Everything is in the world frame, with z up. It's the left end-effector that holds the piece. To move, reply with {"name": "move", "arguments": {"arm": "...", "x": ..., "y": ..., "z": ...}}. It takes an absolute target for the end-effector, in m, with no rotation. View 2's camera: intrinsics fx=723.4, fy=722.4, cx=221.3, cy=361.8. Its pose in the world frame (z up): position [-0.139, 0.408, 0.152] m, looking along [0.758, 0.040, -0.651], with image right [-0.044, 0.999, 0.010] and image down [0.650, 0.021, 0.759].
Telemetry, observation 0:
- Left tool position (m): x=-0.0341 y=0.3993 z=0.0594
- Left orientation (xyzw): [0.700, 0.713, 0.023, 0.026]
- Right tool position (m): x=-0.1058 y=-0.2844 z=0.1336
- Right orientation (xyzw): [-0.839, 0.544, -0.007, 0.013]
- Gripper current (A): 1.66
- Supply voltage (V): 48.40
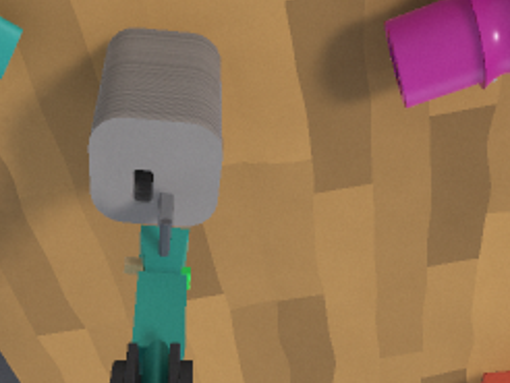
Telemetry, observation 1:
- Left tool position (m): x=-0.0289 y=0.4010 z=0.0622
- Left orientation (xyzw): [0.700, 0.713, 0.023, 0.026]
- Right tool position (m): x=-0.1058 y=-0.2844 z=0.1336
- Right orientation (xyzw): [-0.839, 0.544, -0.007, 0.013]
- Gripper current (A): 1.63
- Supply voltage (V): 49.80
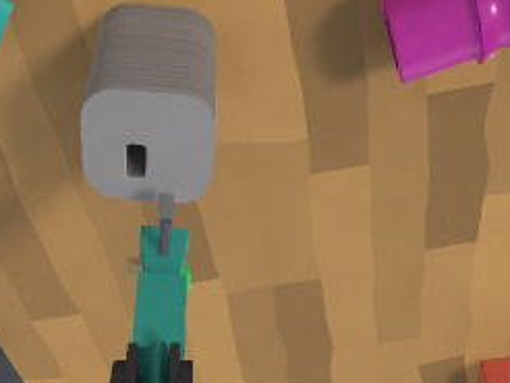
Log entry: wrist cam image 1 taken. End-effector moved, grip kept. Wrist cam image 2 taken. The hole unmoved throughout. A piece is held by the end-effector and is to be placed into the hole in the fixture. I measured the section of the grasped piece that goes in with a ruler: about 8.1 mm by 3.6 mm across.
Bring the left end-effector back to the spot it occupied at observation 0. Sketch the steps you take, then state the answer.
Now at x=-0.0289 y=0.4010 z=0.0622
Move by x=-0.0052 y=-0.0017 z=-0.0028
x: -0.0289 - 0.0052 = -0.0341
y: 0.4010 - 0.0017 = 0.3993
z: 0.0622 - 0.0028 = 0.0594
Answer: {"name": "move", "arguments": {"arm": "left", "x": -0.0341, "y": 0.3993, "z": 0.0594}}
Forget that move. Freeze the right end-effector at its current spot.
{"name": "move", "arguments": {"arm": "right", "x": -0.1058, "y": -0.2844, "z": 0.1336}}
